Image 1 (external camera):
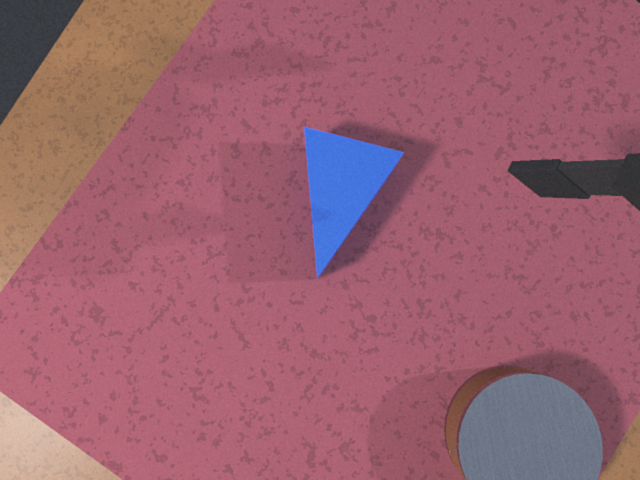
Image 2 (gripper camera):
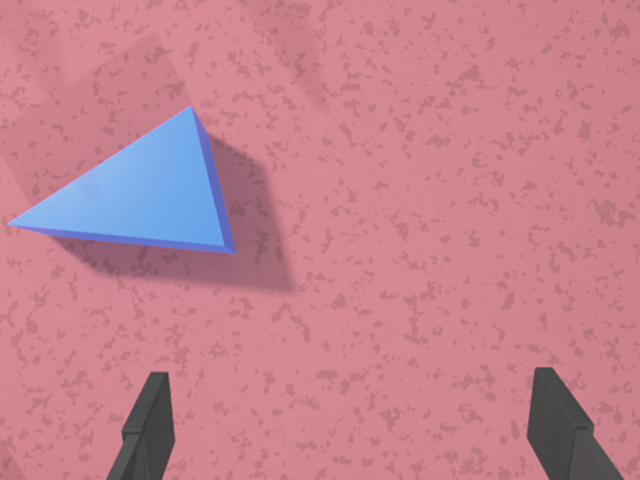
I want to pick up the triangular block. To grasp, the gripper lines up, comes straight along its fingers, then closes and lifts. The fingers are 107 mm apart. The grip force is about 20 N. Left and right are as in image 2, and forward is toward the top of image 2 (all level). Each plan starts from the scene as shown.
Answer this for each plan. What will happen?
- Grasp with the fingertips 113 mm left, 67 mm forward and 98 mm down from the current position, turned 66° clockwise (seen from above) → It's held firmly, and lifts cleanly.
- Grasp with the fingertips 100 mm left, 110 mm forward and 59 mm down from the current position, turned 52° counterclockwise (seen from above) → The fingers miss it, and close on air.
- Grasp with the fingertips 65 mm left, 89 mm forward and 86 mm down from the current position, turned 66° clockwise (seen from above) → It's held firmly, and lifts cleanly.
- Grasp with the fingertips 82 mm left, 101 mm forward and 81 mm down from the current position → It slips out of the fingers as they lift.
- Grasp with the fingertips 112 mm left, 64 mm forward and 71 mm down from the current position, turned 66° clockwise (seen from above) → It slips out of the fingers as they lift.
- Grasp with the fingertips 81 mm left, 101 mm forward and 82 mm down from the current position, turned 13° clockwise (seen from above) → It slips out of the fingers as they lift.
